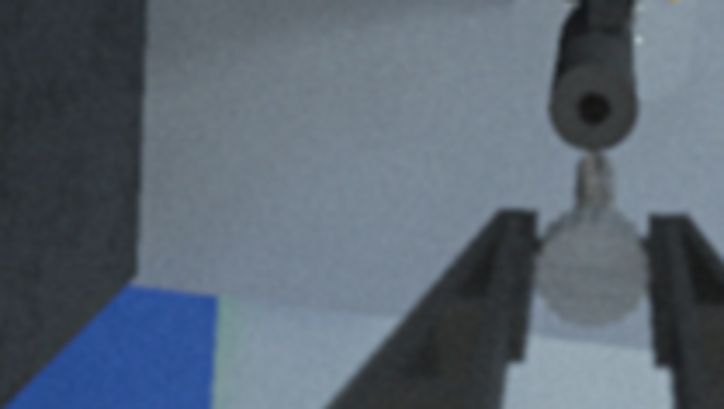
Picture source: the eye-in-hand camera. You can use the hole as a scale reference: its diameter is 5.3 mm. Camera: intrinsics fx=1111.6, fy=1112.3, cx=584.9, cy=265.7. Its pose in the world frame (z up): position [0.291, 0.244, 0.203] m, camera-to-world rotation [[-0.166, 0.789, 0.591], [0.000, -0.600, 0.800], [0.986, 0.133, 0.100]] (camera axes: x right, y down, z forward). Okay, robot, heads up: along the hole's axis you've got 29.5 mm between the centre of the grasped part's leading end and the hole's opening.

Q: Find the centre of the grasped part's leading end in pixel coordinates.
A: (595, 169)

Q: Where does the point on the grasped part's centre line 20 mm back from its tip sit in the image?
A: (593, 233)

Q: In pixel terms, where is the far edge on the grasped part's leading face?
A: (594, 187)

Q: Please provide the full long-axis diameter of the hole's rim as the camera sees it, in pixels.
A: 35

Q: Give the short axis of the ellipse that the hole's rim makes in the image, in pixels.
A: 34

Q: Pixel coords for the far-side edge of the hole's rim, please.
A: (592, 126)

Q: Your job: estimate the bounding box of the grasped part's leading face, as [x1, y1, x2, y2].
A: [576, 151, 613, 187]

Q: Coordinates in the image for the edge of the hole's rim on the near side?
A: (594, 92)

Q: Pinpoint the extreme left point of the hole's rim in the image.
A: (575, 108)

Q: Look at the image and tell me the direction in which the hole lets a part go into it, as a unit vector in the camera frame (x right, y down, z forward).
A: [0.02, -0.43, 0.90]

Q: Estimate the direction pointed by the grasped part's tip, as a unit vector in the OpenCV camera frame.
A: [0.02, -0.43, 0.90]

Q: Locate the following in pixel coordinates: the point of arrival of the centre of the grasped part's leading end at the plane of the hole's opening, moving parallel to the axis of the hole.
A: (597, 100)

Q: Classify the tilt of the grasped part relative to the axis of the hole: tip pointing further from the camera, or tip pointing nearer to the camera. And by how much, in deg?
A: 0°

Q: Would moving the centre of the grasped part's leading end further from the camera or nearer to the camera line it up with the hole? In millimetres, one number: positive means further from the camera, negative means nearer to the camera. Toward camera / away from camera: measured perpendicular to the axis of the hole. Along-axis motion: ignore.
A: 1.4

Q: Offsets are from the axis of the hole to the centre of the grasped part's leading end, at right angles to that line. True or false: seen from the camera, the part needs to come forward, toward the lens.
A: False

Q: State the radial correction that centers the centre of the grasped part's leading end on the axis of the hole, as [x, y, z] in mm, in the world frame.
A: [1.4, -0.3, -0.3]

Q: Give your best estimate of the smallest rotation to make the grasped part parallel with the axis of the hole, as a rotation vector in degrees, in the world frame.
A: [0, 0, 0]

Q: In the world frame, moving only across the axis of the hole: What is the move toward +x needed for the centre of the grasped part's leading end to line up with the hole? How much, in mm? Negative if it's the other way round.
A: 1.4

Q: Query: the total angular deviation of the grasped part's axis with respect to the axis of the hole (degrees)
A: 0
